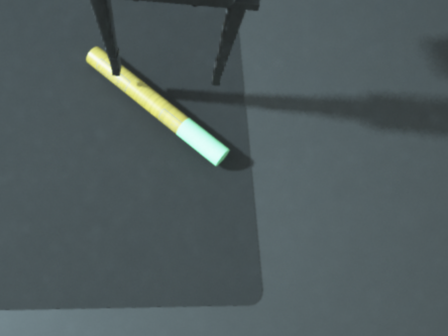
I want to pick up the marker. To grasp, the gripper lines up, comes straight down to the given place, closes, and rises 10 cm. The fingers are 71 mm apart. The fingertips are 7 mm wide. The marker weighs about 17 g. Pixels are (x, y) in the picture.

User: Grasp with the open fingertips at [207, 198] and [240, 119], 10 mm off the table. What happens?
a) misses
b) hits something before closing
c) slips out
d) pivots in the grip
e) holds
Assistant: c
